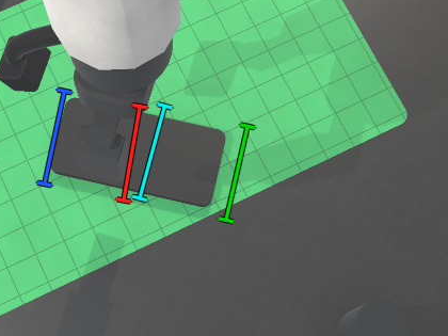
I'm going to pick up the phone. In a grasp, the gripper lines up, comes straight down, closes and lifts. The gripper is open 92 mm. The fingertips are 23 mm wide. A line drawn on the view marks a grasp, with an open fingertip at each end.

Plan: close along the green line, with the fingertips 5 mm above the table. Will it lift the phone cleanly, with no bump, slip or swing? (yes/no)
no
